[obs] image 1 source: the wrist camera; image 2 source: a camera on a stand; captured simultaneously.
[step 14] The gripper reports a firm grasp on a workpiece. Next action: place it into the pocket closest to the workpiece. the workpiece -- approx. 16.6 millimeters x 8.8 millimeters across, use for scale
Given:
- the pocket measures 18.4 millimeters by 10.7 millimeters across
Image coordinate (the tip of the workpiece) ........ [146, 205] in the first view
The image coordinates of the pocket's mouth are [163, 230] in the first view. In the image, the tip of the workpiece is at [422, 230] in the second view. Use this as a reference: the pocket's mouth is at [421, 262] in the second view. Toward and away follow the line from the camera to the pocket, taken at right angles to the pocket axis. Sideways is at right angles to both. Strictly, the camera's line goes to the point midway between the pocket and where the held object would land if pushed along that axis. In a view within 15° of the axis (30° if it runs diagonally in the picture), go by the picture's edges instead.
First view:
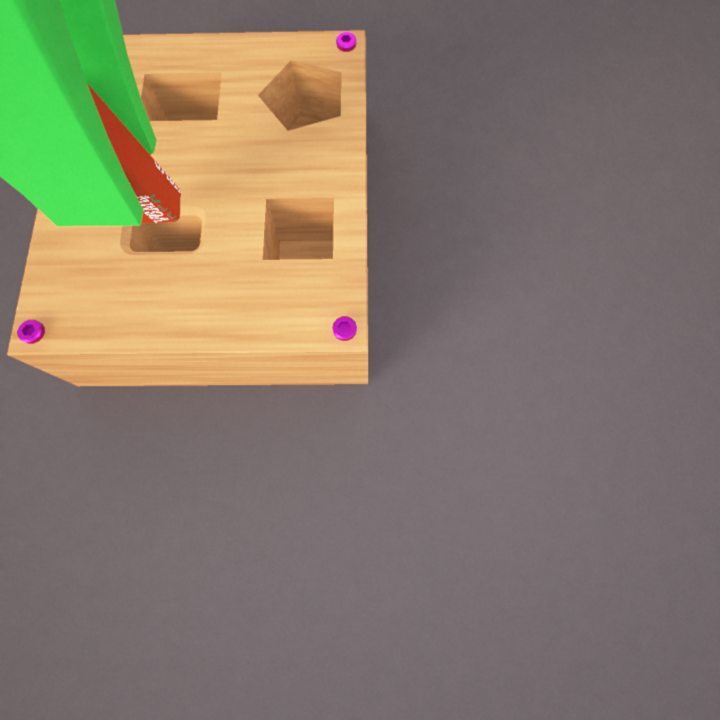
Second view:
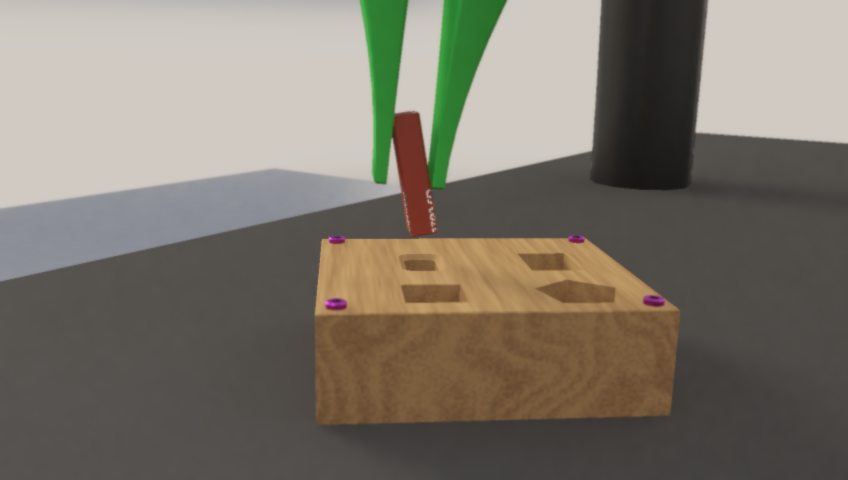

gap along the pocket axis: 10.8 mm
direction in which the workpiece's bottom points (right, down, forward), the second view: [0.16, 0.96, 0.21]
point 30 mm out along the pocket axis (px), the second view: [423, 171]
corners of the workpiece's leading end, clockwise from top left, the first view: [115, 190], [180, 188], [179, 220], [113, 223]
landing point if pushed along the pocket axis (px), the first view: [164, 230]
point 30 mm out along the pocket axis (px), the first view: [105, 150]
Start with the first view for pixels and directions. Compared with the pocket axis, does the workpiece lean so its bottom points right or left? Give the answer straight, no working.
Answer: right
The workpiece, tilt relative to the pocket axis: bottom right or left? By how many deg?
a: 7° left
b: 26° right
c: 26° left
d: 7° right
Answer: d
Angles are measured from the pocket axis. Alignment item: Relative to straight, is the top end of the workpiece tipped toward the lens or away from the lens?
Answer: The top end is tipped 7° toward the lens.
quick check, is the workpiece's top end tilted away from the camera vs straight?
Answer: no
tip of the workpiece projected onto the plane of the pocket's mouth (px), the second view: [421, 262]
